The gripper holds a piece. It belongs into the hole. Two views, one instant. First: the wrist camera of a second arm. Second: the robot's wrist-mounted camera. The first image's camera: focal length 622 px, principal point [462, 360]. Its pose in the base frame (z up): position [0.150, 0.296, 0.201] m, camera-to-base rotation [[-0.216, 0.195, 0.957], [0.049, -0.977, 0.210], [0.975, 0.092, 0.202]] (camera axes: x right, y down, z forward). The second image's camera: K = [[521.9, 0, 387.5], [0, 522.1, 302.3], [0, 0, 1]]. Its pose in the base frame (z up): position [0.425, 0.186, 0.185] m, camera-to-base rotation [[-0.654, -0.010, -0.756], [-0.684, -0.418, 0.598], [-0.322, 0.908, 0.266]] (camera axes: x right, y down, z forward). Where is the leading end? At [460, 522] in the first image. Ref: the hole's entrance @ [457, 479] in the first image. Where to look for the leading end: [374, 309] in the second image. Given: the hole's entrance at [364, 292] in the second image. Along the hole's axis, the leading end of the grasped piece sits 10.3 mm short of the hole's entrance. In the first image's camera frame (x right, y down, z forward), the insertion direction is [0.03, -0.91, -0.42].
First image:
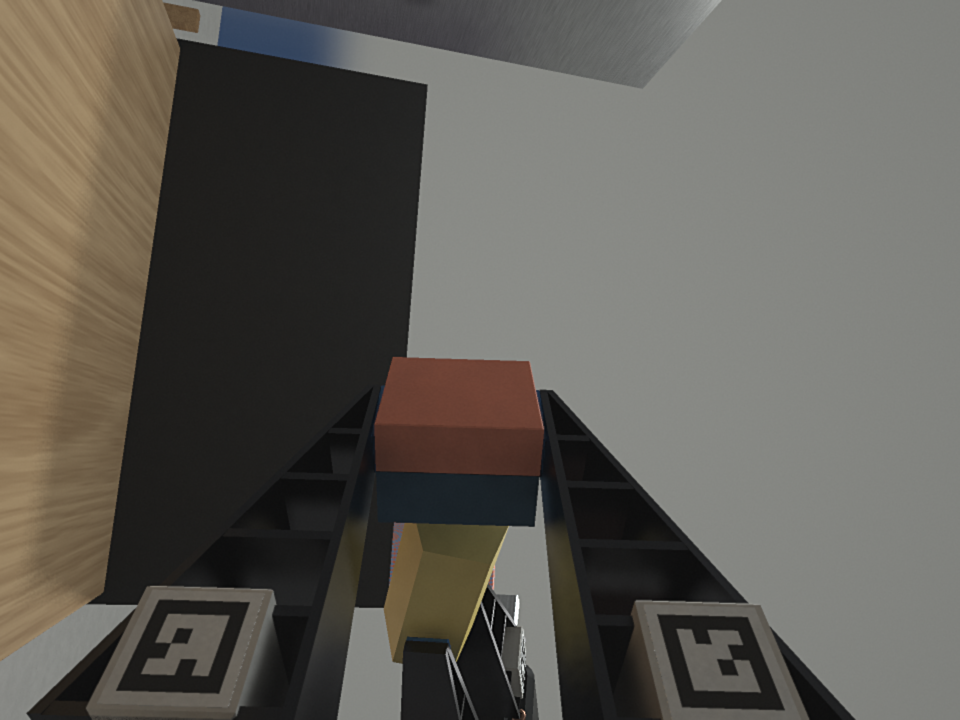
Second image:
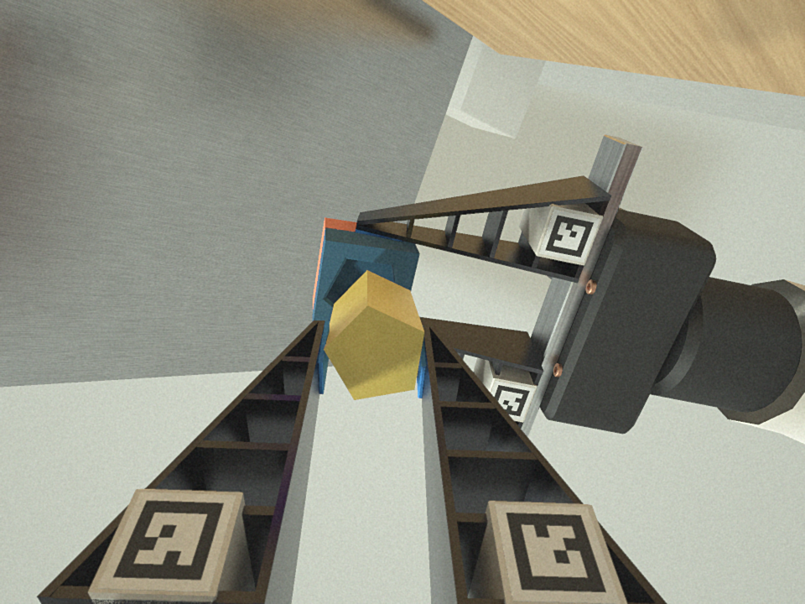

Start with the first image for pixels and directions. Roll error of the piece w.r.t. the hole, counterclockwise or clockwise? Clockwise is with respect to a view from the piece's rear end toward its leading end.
Clockwise

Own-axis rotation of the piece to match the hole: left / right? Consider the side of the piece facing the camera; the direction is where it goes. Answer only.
Left

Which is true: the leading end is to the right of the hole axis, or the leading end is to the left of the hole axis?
Right

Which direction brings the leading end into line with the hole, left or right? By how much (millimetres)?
Left, 0.9 mm

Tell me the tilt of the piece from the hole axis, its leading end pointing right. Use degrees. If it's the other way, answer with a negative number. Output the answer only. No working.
11

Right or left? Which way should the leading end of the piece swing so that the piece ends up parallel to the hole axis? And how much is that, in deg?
Left, 11°

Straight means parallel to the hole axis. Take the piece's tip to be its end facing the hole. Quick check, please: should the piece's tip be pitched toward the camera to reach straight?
No

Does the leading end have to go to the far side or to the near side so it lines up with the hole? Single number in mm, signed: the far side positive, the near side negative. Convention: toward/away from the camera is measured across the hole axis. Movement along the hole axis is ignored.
2.5

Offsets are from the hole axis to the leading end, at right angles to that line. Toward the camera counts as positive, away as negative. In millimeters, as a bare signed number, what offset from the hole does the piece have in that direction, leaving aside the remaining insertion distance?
2.5

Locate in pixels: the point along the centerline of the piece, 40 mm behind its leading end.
[428, 625]

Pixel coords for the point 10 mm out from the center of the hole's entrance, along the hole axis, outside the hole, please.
[456, 514]

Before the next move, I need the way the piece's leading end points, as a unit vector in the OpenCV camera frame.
[0.22, -0.83, -0.51]

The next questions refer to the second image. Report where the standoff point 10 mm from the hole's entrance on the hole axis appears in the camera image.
[367, 305]

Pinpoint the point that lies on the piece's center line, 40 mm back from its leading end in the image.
[376, 352]

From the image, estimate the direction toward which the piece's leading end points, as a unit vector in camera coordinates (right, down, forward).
[-0.04, -0.26, 0.96]

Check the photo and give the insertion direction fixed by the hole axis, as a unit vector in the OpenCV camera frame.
[-0.12, -0.46, 0.88]

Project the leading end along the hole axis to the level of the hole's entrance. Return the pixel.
[371, 295]

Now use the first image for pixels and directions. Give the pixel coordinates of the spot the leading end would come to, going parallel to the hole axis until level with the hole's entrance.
[461, 486]
